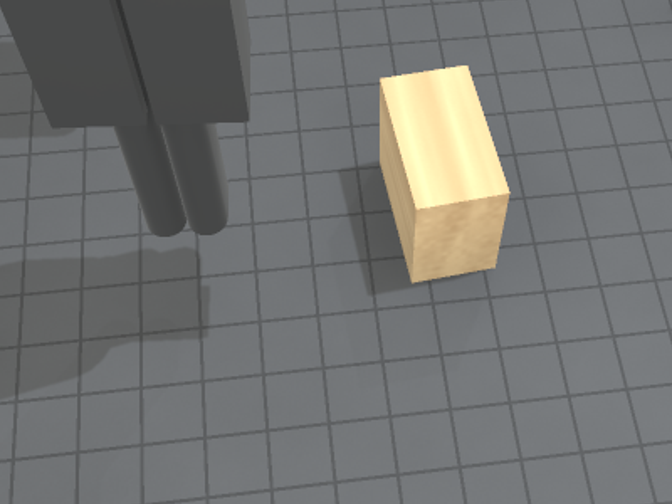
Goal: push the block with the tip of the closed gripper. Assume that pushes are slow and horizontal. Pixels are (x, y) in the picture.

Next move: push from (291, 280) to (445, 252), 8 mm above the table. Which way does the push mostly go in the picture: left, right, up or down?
right

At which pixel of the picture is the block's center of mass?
(439, 175)

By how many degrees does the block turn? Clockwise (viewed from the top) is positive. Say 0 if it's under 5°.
-39
